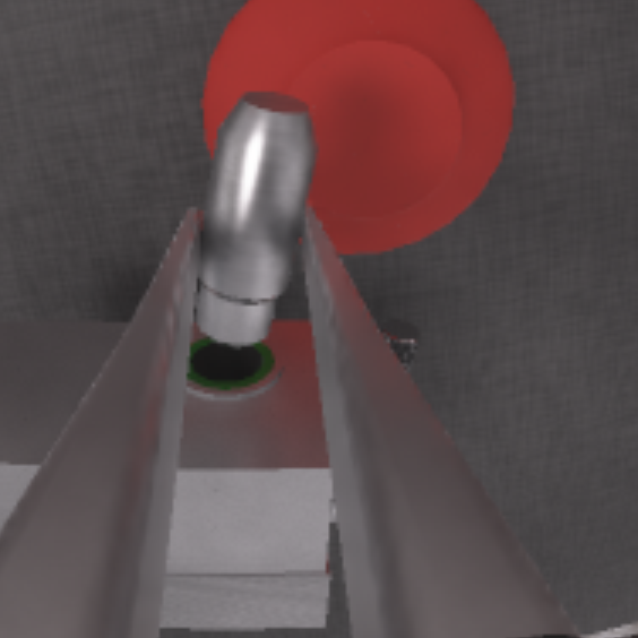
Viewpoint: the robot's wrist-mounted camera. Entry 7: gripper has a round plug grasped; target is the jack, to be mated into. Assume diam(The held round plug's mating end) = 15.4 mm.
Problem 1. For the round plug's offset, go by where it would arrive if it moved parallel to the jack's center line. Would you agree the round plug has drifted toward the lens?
Yes
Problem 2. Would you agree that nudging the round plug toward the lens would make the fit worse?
Yes
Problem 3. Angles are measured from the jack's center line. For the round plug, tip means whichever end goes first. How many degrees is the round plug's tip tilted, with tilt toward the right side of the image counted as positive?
-11°
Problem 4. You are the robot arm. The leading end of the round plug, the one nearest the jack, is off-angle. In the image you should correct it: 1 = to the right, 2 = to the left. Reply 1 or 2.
1
